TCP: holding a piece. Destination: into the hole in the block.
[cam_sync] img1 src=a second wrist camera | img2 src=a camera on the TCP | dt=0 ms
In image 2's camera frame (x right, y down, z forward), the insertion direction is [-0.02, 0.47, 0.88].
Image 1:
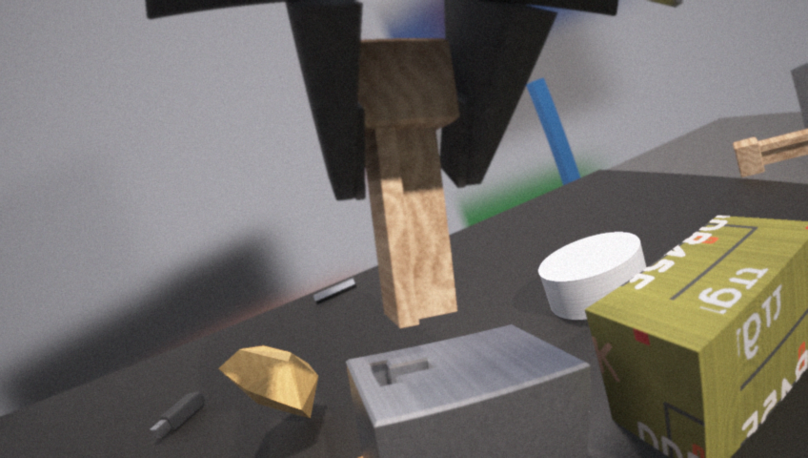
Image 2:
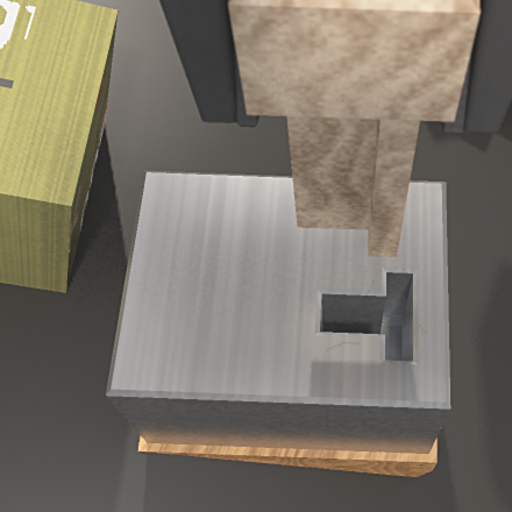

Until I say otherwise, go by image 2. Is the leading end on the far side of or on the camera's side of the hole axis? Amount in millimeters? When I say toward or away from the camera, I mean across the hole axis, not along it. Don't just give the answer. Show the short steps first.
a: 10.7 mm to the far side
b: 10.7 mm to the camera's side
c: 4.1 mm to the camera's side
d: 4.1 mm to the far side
Image 2: leading end at (347, 210), hole at (367, 312)
Image 1: leading end at (422, 314), hole at (403, 368)
Let g be the gap along the axis, d the offset away from image 2's camera, and s the offset to the right in image 2
s ≈ -4.4 mm
In image 2 it looks 16.2 mm out along the axis: 0.35 g + 0.94 d + 0.04 s = 16.2
In image 1 it looks 12.8 mm out along the axis: 0.92 g - 0.38 d - 0.07 s = 12.8
Solving: g = 18.0 mm, d = 10.7 mm
Final answer: a

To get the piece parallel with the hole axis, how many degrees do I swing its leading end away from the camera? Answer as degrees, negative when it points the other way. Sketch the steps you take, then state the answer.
Leading end at (347, 210)
50 mm back along its center line: (354, 15)
If it were straight, that would be at (354, 6)
The difference has a component of 8.9 px towards the camera
At about 7.03 px/mm, that's 8.9 / 7.03 = 1.3 mm
Its rear end leans asin(1.3 / 50) = 1° that way, so its leading end points away from the camera
Final answer: -1
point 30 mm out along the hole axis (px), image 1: (390, 264)
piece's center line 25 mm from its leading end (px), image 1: (410, 215)
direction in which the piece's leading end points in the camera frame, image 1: [0.12, 0.99, 0.07]
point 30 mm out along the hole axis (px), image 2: (374, 240)
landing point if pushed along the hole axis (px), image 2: (346, 255)
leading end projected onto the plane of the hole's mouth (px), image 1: (429, 379)

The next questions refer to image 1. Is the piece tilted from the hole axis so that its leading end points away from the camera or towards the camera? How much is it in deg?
1 degree towards
